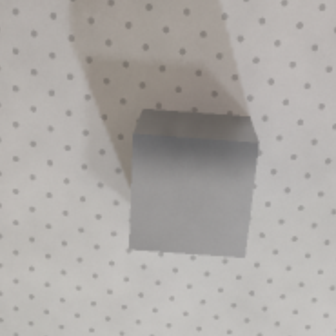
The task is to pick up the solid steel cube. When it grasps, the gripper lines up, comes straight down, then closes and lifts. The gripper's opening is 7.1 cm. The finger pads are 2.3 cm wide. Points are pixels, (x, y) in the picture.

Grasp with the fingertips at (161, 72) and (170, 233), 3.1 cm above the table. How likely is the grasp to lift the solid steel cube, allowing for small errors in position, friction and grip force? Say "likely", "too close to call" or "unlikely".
too close to call
